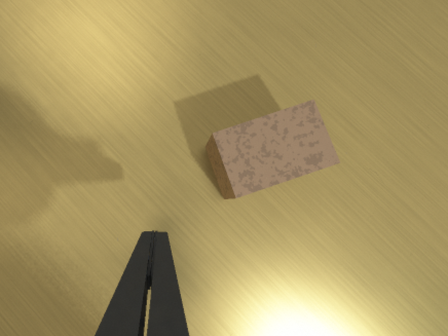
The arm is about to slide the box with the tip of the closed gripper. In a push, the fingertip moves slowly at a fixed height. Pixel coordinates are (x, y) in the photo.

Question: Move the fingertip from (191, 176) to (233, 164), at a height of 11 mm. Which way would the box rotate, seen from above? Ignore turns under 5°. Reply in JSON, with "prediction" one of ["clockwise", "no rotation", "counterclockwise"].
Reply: {"prediction": "no rotation"}
